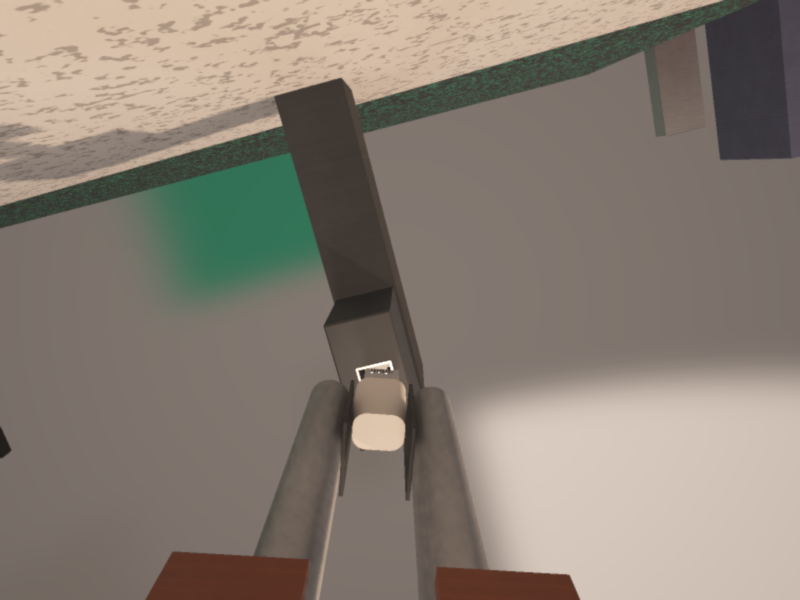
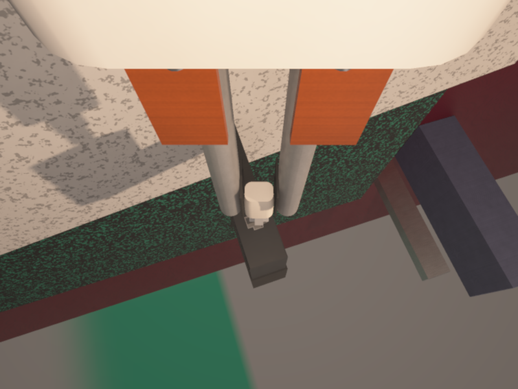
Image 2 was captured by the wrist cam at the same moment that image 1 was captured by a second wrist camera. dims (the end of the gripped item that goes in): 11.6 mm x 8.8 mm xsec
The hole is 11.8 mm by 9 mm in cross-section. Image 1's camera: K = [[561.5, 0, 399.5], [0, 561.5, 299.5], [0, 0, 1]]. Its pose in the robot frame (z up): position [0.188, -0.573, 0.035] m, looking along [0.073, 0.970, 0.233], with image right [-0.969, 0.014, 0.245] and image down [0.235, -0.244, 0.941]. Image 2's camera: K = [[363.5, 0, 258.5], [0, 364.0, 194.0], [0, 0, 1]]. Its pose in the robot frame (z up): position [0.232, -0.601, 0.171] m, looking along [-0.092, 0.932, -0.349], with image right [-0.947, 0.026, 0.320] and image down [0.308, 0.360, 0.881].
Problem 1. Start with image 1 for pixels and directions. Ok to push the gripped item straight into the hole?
Not yet. Roll the gripped item 19 deg anticlockwise, as seen from its tail end. Move the gripped item 2.0 mm to the left and 0.8 mm away from the viewer. Then guide it straight in.
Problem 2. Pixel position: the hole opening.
(376, 375)
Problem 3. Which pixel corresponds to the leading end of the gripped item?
(381, 377)
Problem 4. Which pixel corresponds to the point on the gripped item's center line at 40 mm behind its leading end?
(378, 430)
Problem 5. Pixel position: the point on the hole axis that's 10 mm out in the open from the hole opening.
(374, 385)
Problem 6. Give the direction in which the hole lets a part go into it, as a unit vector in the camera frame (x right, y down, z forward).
[0.01, -0.24, 0.97]
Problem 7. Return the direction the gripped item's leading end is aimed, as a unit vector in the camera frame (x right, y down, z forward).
[-0.01, -0.24, 0.97]
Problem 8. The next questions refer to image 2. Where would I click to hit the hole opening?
(255, 219)
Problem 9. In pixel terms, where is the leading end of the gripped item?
(258, 216)
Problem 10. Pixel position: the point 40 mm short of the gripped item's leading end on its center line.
(258, 192)
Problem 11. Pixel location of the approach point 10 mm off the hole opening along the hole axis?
(255, 214)
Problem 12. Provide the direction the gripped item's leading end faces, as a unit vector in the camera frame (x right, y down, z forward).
[0.00, 0.37, 0.93]
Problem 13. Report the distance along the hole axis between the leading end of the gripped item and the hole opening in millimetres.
3.8 mm
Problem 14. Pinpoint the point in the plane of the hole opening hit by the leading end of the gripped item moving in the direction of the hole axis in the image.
(259, 218)
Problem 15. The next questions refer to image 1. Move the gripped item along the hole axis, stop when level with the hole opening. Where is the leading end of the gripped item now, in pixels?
(381, 373)
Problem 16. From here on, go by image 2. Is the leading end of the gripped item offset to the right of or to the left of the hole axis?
Right
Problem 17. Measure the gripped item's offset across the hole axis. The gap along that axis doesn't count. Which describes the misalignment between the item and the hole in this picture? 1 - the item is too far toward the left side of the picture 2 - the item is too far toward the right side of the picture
2
